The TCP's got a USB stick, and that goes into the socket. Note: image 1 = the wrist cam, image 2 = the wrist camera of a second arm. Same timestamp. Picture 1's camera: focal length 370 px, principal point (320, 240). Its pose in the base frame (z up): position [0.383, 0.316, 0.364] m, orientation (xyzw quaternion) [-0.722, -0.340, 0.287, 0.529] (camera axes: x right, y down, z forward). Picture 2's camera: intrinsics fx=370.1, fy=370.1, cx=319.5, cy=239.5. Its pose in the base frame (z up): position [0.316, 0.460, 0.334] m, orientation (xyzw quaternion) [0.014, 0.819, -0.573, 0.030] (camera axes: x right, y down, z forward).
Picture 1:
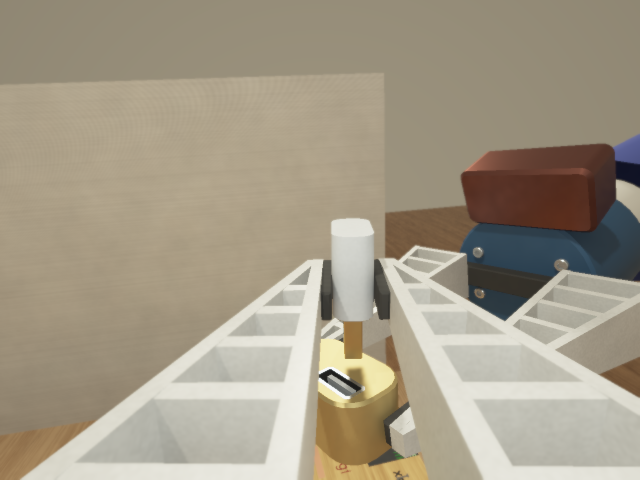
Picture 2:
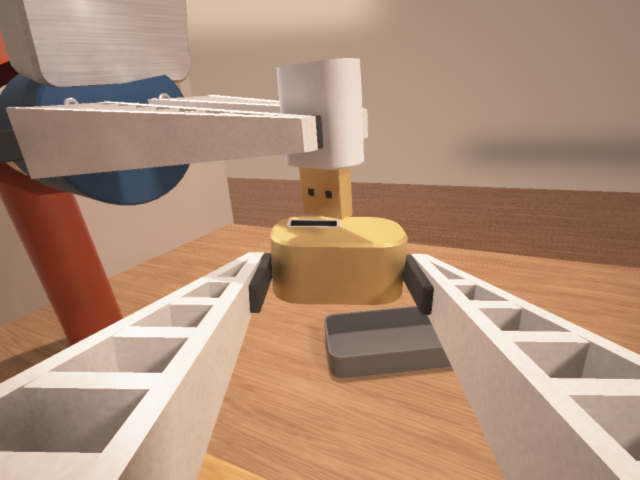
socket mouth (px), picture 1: (338, 382)
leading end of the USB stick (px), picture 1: (352, 346)
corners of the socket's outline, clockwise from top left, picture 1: (315, 375), (330, 368), (362, 388), (347, 397)
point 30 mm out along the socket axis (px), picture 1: (329, 266)
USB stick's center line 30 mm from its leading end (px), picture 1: (351, 238)
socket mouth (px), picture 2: (313, 223)
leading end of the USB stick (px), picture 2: (327, 214)
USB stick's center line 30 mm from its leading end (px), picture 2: (317, 79)
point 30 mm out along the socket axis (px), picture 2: (313, 103)
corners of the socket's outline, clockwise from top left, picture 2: (291, 220), (336, 220), (337, 226), (289, 226)
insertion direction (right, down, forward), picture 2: [-0.01, 0.93, 0.36]
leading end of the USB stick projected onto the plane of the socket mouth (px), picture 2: (327, 234)
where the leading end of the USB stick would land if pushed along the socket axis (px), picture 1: (353, 364)
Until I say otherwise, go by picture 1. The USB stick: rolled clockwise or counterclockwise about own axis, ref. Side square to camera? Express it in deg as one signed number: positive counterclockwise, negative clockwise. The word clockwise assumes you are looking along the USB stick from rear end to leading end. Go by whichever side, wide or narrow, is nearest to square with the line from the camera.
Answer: +3
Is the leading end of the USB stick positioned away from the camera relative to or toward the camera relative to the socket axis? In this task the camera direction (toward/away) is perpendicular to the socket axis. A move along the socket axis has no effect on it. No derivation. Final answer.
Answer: away
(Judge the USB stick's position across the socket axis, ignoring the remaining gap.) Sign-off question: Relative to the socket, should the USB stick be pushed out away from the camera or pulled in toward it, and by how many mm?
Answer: In toward the camera, 8 mm
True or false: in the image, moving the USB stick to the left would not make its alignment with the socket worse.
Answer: True
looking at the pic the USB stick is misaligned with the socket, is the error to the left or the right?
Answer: to the right
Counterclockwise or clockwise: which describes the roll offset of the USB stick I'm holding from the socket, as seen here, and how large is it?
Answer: Clockwise, 39°.
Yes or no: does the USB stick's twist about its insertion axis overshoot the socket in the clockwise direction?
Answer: Yes
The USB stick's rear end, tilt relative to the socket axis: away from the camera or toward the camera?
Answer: toward
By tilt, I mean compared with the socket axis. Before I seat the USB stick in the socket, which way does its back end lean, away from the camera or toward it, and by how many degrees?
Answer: Toward the camera, by 4 degrees.
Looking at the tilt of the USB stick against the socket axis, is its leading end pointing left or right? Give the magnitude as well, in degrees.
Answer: left, 3°
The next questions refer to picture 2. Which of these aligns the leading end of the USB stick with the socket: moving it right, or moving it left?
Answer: left
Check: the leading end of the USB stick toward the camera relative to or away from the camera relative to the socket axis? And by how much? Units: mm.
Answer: toward, 8 mm
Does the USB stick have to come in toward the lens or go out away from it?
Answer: out
